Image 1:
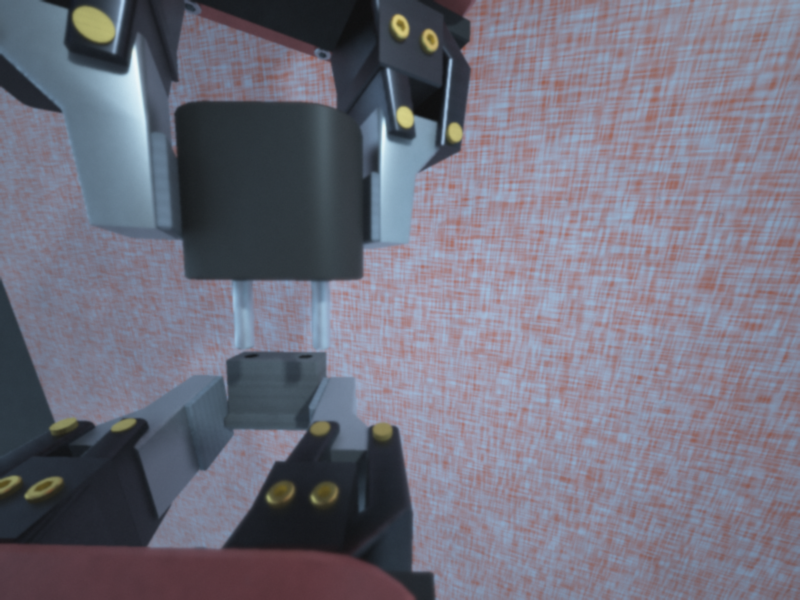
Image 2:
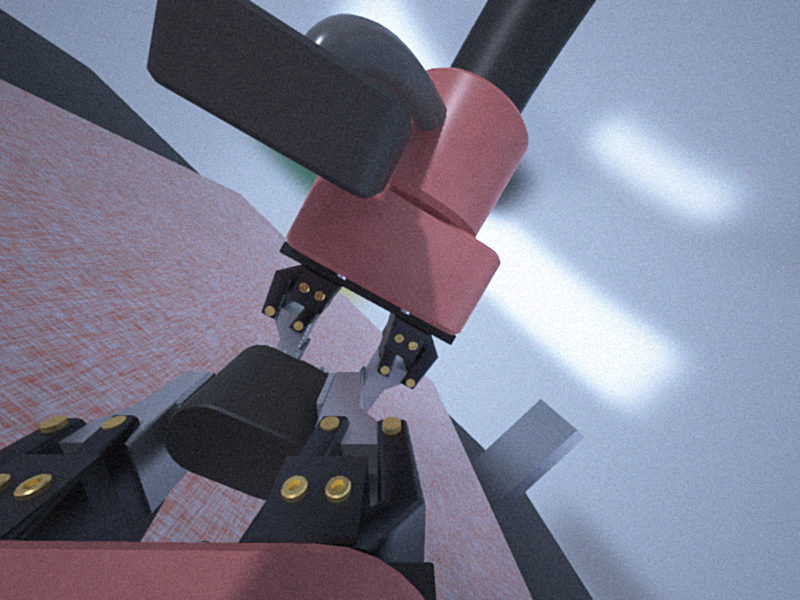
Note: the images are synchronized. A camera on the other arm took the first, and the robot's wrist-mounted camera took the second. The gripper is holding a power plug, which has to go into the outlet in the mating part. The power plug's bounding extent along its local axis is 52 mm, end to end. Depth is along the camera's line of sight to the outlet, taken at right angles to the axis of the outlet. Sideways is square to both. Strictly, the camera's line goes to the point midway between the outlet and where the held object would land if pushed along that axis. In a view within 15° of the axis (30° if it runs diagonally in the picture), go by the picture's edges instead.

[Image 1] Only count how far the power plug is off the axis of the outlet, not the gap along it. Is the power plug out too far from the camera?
No

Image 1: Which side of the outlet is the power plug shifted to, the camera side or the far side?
The camera side, 32 mm.

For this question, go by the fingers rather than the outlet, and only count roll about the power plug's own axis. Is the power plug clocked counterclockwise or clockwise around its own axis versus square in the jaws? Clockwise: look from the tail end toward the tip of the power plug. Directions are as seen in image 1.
clockwise

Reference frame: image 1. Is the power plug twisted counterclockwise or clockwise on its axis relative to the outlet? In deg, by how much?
counterclockwise, 1 degree
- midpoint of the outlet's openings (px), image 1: [278, 356]
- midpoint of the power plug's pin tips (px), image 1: [283, 348]
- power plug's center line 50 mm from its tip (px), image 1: [276, 137]
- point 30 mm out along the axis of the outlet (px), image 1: [275, 270]
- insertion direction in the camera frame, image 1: [-0.01, 1.00, 0.10]
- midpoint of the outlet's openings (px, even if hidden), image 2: [310, 407]
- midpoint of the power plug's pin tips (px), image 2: [301, 360]
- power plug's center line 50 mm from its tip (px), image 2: [241, 451]
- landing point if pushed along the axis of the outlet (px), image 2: [308, 349]
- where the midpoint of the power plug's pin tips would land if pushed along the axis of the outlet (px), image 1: [284, 389]

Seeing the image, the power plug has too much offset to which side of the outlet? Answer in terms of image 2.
The left
